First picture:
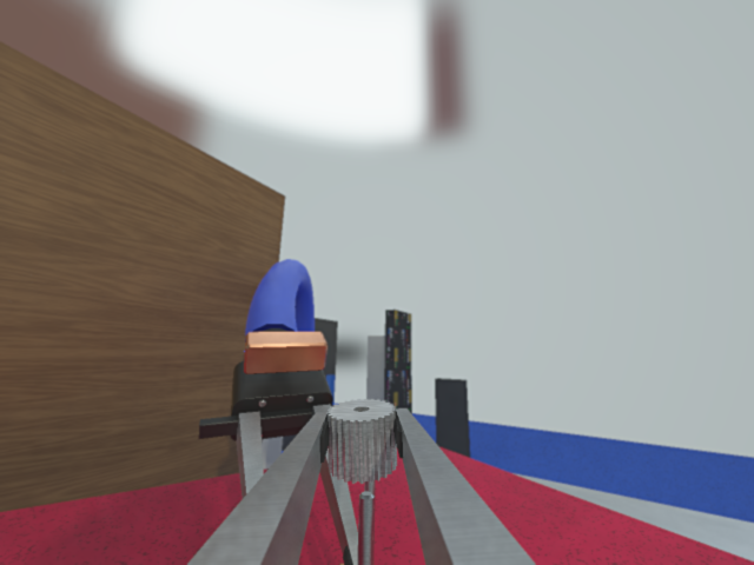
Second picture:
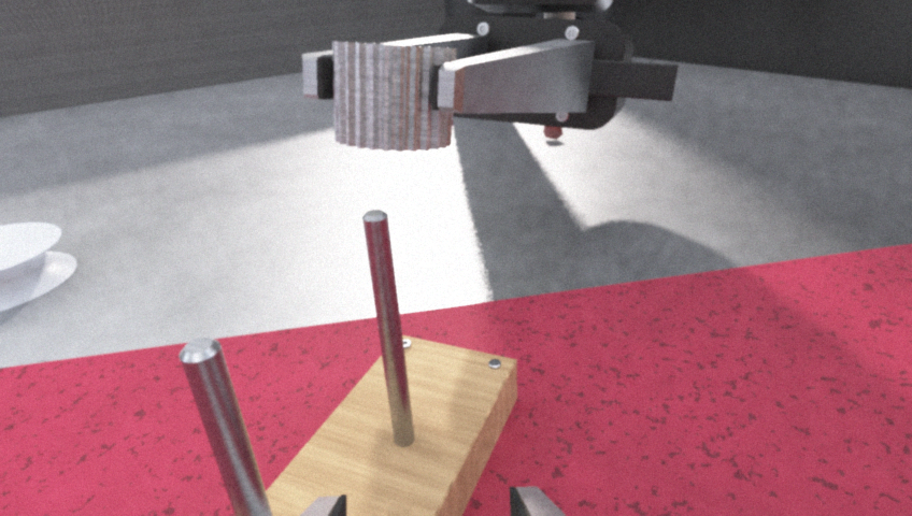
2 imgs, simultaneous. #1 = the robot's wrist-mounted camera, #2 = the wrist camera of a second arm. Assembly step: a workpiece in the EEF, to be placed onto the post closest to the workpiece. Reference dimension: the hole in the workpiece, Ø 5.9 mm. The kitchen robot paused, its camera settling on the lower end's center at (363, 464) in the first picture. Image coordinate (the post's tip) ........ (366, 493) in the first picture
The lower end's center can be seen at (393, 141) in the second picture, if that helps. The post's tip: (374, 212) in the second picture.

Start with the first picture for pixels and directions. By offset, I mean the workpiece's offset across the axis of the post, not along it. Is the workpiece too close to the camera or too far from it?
Too close
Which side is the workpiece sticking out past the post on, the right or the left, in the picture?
left
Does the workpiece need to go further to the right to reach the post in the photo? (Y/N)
Y
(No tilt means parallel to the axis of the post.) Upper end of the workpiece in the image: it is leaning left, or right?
left
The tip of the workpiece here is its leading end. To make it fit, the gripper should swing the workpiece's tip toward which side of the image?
Left
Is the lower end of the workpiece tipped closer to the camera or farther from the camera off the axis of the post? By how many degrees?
9.1 deg farther
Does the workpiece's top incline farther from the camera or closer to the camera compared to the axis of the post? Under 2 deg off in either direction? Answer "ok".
closer
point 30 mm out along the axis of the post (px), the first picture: (368, 409)
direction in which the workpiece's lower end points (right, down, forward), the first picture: [0.03, 1.00, -0.07]
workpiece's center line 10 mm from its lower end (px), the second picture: (394, 93)
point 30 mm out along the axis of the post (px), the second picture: (355, 66)
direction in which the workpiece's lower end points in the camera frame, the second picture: [-0.06, 0.94, 0.35]
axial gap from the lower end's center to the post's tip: 13 mm
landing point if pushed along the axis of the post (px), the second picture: (399, 197)
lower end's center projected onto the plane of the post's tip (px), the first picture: (361, 504)
